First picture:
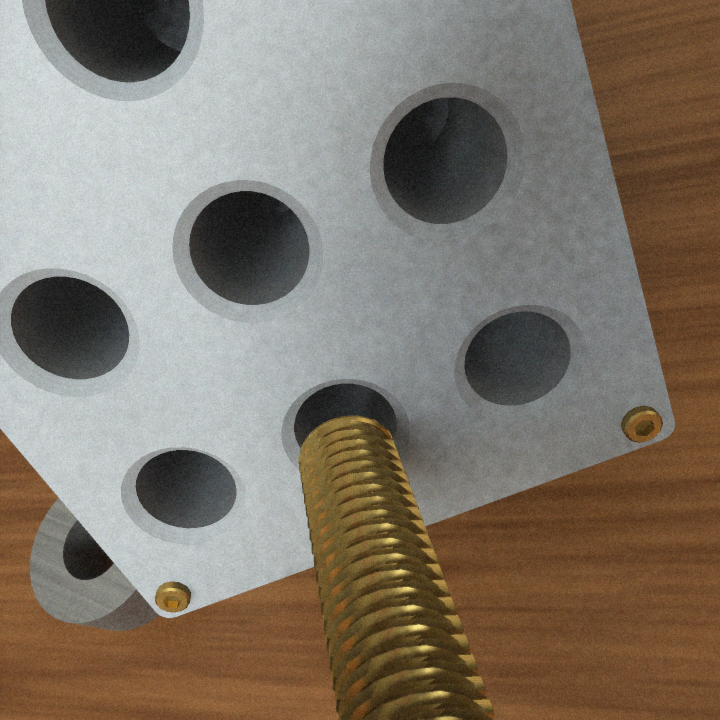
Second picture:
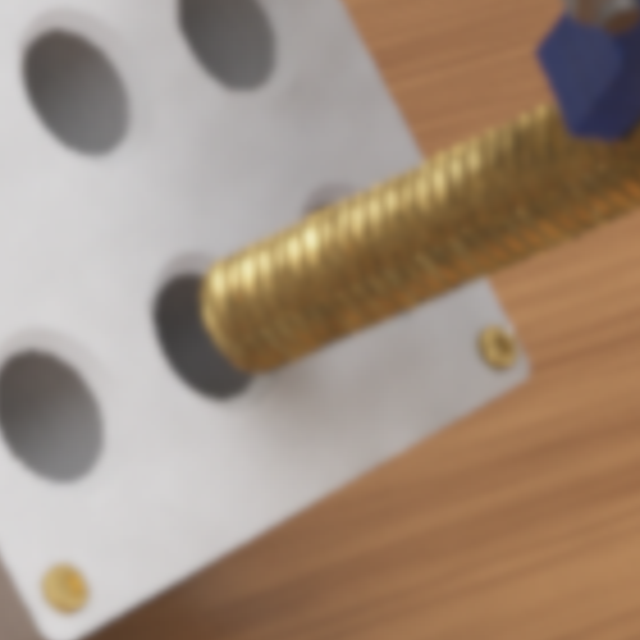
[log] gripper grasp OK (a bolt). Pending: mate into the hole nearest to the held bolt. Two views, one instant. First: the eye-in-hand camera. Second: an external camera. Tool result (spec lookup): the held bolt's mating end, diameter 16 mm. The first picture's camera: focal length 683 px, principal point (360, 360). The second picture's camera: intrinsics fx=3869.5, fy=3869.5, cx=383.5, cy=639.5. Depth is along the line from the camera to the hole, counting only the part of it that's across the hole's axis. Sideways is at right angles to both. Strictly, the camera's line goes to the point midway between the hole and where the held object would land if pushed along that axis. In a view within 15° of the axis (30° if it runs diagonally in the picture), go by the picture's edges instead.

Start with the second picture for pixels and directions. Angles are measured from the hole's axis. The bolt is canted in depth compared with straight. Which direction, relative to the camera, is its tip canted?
Toward the camera
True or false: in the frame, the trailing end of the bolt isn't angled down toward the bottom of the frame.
False
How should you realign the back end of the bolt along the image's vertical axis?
Tilt it up
